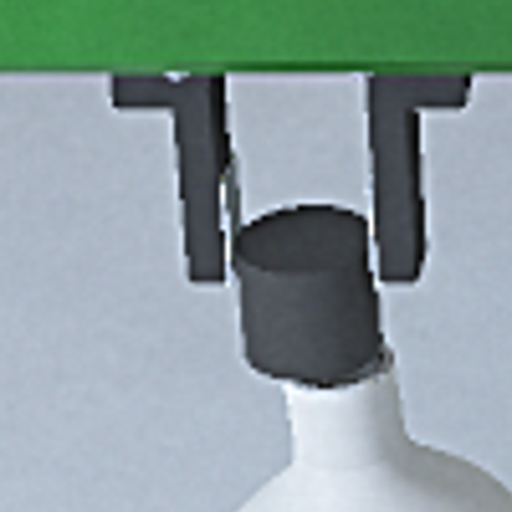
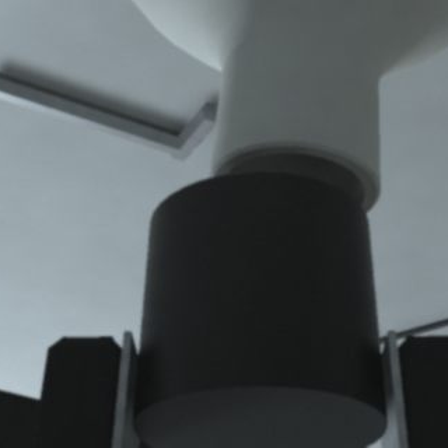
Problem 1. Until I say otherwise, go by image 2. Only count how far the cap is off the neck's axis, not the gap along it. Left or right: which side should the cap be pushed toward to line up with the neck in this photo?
right
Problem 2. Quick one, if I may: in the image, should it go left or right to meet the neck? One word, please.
right
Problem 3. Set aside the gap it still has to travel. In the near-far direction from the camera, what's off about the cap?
It's too far from the camera.
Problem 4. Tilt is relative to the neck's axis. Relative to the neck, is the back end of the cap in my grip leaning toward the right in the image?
Yes
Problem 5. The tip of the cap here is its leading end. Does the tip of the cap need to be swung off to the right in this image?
Yes.
